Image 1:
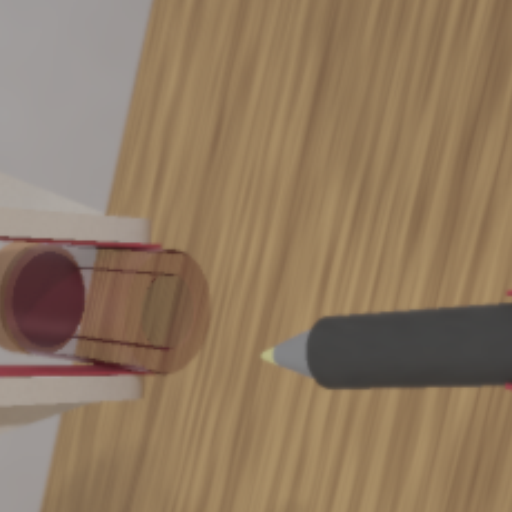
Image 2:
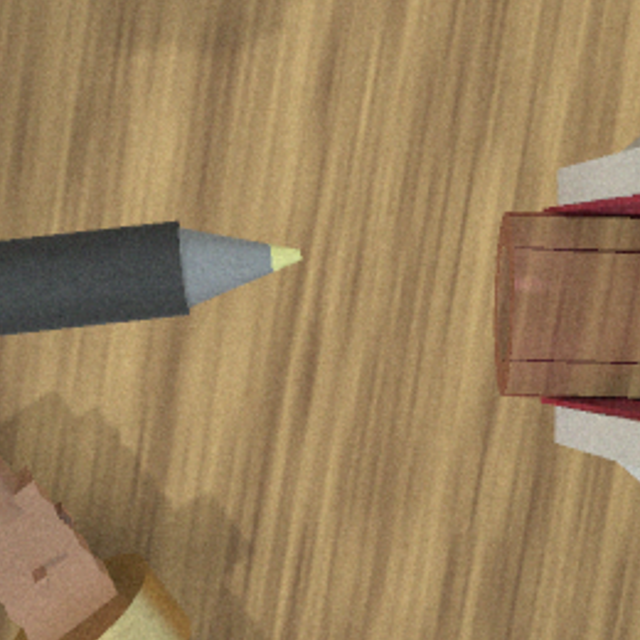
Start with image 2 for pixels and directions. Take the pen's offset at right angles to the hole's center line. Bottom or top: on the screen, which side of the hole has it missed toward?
top
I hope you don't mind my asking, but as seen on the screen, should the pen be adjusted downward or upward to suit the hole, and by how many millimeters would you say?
Downward, 4.3 mm
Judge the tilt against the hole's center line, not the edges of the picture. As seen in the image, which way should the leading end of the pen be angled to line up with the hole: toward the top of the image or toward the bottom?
bottom
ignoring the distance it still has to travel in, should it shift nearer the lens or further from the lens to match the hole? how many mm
further from the lens, 2.5 mm
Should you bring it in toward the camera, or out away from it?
Out away from it
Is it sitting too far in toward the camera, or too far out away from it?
Too far in toward the camera
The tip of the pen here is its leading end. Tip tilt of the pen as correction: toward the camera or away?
As correction, the tip should be tilted 5° toward the camera.
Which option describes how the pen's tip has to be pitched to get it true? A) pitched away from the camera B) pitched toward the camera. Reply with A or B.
B
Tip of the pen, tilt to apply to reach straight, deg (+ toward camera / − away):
5°
